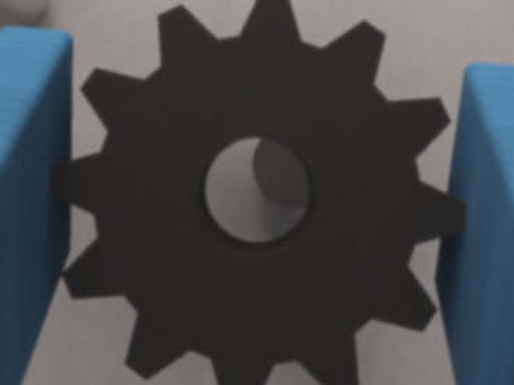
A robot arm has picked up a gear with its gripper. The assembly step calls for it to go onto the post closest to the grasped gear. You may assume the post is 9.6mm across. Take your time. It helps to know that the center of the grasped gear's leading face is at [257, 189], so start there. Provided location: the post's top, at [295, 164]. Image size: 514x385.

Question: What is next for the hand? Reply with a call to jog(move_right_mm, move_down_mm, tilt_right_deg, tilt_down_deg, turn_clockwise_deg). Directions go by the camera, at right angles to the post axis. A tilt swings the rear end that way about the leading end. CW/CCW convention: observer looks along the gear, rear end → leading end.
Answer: jog(4.1, -2.7, 0, -3, 0)

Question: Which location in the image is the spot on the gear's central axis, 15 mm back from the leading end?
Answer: [256, 197]

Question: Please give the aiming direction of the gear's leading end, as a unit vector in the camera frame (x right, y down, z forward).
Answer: [0.02, 0.09, 1.00]

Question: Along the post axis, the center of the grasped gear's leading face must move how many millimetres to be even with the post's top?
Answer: Hard to tell when looking along the axis: roughly 9 to 22 mm. A side view would help.

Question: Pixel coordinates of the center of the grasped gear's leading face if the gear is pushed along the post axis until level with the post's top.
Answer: [258, 189]

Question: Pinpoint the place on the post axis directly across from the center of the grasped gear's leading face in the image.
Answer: [298, 162]

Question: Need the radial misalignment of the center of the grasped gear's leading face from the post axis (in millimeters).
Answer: 5.0 mm
